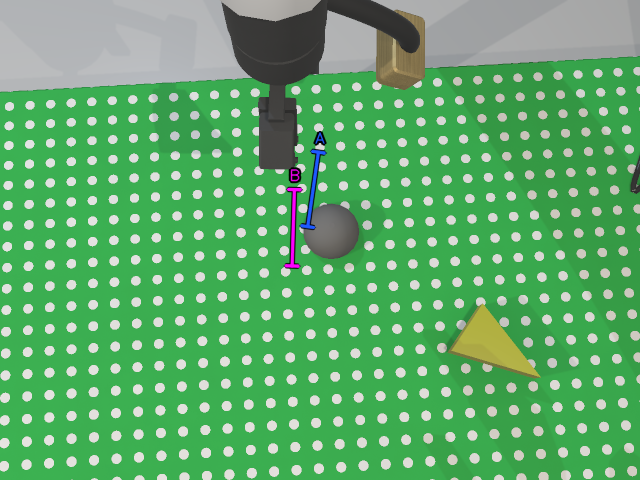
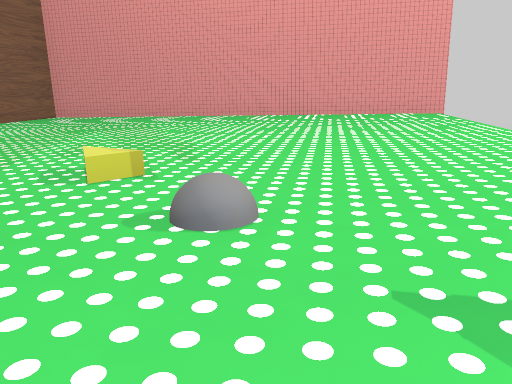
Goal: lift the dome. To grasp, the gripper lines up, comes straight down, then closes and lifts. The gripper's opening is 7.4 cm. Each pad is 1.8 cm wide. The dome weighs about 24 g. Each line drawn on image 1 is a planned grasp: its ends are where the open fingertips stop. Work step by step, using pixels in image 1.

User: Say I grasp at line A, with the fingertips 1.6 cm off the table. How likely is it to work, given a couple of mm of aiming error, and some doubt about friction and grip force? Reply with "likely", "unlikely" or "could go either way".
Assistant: Open fingertips: (307, 226) and (318, 152)
Way in: a finger hits the dome at (316, 226).
Answer: unlikely
